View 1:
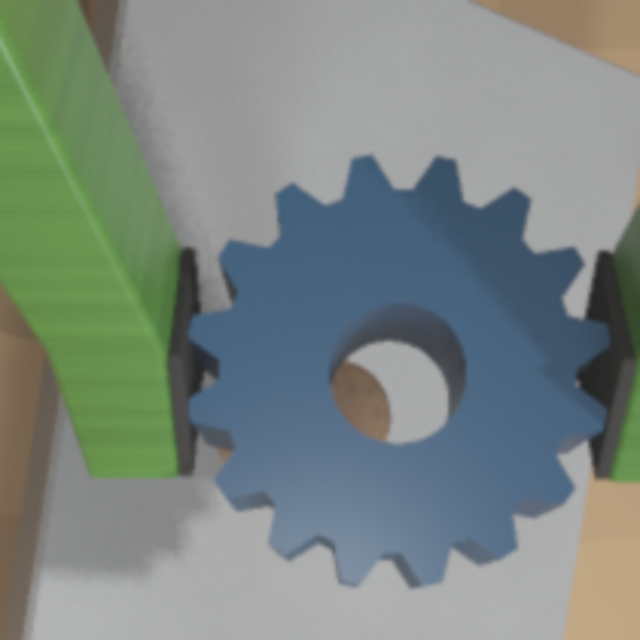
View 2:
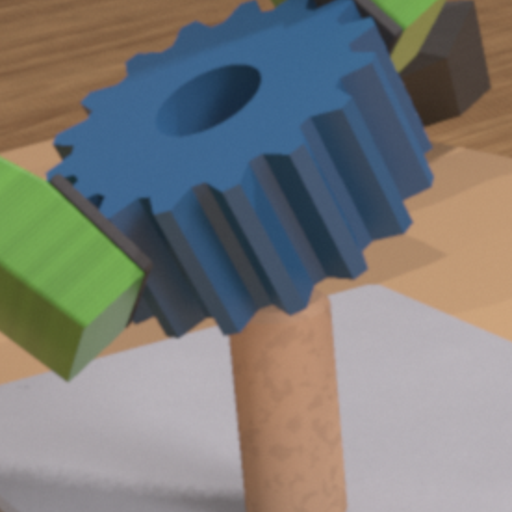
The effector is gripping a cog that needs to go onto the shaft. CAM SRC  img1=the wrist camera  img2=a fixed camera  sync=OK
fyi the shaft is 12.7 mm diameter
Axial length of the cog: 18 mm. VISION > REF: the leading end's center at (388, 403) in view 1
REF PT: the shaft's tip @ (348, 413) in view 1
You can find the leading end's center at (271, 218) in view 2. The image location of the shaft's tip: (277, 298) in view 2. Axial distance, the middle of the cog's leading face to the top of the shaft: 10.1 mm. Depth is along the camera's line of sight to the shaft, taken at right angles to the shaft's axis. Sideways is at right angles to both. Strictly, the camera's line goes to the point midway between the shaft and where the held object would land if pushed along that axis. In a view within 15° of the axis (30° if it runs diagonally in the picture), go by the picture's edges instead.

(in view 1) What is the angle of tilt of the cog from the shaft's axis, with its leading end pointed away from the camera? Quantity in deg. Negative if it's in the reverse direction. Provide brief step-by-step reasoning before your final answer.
Leading end at (388, 403)
10 mm back along its center line: (393, 387)
If it were straight, that would be at (433, 389)
The difference has a component of 33.5 px towards the camera
At about 8.31 px/mm, that's 33.5 / 8.31 = 4.0 mm
Its tail end leans asin(4.0 / 10) = 24° that way, so its leading end points away from the camera
Answer: 24

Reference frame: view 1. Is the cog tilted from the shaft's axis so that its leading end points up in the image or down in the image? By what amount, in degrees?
down, 8 degrees
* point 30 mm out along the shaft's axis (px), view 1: (484, 371)
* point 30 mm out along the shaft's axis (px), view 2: (255, 54)
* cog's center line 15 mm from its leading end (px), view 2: (218, 119)
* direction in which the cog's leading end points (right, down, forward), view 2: [0.41, 0.76, 0.50]
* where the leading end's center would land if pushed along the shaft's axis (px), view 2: (278, 298)
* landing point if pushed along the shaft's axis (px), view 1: (348, 415)
